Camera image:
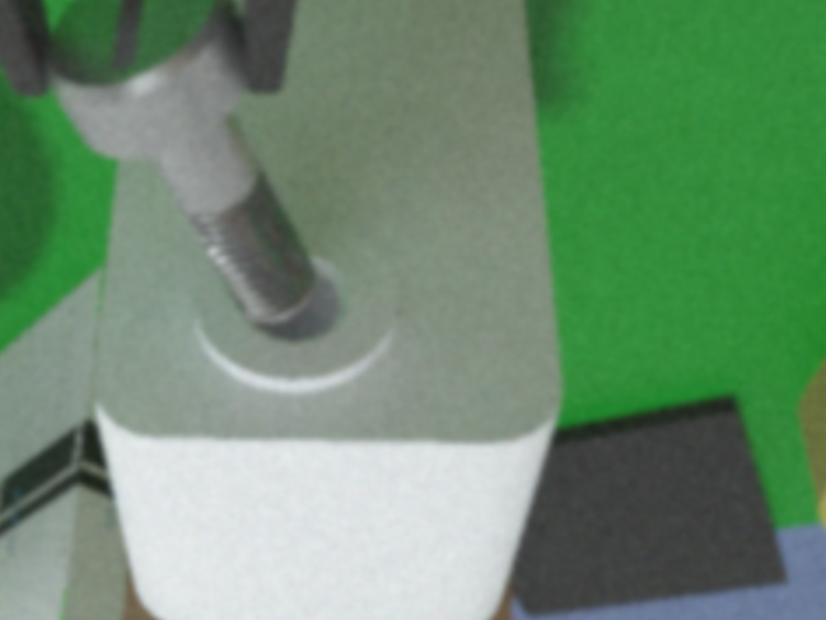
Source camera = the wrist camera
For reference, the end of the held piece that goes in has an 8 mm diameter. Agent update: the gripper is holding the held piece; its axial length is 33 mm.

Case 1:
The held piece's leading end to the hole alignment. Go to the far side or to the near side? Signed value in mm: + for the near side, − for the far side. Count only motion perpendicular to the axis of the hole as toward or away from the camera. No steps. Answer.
-3
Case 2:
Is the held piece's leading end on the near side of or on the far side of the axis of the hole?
Near side
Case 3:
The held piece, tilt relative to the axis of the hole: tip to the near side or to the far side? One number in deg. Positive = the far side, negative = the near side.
-1
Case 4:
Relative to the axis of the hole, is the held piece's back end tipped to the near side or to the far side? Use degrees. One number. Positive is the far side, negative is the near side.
1
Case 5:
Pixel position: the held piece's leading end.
(277, 290)
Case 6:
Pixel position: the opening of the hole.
(294, 298)
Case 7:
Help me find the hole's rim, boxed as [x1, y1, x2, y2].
[248, 262, 340, 335]
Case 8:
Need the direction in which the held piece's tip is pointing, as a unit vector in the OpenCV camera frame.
[0.42, 0.51, 0.75]
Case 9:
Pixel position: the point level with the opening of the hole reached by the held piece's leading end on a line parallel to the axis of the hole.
(277, 319)
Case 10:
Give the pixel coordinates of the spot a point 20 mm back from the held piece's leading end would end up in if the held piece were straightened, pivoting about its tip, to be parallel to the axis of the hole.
(275, 133)
